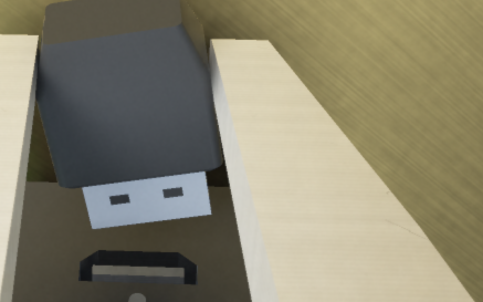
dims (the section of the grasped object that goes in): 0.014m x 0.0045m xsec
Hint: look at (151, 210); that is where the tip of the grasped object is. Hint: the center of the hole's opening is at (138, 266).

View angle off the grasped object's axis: 48°
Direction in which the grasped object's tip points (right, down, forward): [0.18, 0.83, 0.53]
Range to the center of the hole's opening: 13.1 cm
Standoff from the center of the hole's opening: 8.1 mm
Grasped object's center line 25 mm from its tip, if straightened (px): (155, 47)
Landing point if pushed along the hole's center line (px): (150, 254)
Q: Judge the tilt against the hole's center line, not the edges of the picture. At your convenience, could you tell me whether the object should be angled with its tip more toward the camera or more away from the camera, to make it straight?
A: Away
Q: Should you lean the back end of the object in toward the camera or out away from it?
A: toward
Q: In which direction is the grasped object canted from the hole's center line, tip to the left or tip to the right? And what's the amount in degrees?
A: Right, 10°
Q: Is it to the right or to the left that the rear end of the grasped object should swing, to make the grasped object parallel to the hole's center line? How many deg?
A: Right, 10°
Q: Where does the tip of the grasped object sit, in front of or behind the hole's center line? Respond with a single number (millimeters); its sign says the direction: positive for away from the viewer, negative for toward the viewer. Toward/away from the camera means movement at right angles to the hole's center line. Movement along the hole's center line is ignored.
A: 2.0
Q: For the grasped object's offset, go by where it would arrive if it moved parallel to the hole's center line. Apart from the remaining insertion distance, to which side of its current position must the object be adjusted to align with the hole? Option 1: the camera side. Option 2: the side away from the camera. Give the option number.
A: 1
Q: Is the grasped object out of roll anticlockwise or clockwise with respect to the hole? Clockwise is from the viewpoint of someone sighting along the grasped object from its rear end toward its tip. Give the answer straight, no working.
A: Anticlockwise
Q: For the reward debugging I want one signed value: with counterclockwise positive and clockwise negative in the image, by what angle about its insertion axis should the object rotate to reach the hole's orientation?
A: -3°
